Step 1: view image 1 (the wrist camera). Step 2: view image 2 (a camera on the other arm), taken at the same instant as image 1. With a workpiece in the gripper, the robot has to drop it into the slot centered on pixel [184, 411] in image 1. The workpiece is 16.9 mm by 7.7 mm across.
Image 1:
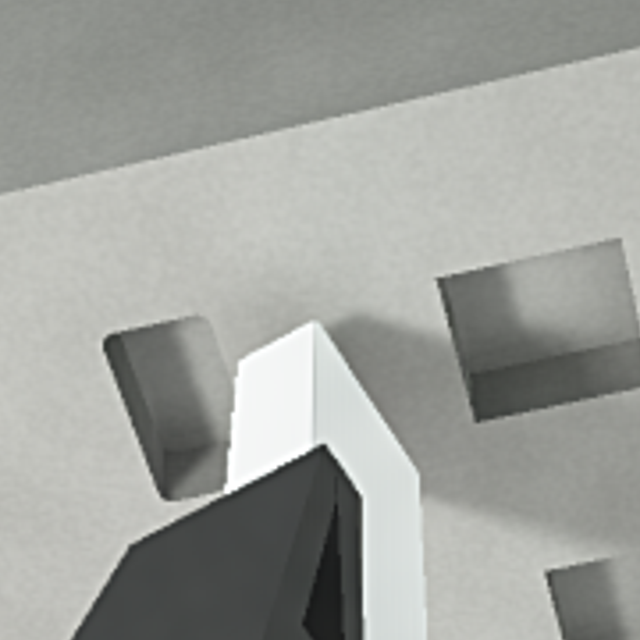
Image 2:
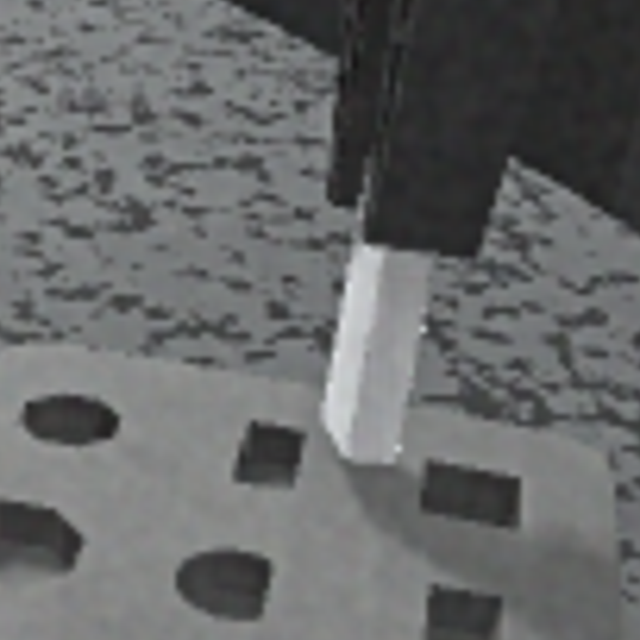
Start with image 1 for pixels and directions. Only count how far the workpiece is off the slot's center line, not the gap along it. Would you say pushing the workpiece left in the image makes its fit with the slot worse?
No

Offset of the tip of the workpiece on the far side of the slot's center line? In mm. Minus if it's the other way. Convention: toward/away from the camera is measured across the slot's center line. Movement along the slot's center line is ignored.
-3

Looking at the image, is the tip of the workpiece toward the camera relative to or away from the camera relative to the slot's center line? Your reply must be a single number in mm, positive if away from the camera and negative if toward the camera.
-3

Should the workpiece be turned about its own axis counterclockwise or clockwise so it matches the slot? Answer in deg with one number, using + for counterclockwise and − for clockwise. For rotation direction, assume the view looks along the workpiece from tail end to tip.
-17

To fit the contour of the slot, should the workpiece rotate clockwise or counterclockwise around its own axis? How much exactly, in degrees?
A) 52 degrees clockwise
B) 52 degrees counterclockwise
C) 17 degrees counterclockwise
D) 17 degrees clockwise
D

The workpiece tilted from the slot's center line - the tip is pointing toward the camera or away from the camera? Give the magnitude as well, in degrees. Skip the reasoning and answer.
10 degrees away

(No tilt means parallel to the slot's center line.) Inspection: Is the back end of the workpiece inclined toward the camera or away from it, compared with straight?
The back end is inclined 10° toward the camera.

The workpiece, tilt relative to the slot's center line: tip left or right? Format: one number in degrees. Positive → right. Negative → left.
2
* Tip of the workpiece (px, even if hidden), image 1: (329, 416)
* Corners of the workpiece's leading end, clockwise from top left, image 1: (245, 361), (314, 323), (412, 471), (344, 506)
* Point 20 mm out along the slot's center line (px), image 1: (177, 564)
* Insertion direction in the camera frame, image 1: [-0.03, -0.59, 0.80]
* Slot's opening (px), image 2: (269, 455)
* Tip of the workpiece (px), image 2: (356, 443)
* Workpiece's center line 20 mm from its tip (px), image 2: (380, 318)
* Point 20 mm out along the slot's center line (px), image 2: (286, 339)
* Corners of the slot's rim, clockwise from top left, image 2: (248, 420), (307, 431), (292, 492), (230, 480)
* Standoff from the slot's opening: 5 mm
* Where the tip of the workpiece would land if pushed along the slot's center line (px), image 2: (351, 471)
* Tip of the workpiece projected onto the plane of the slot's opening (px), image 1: (328, 381)
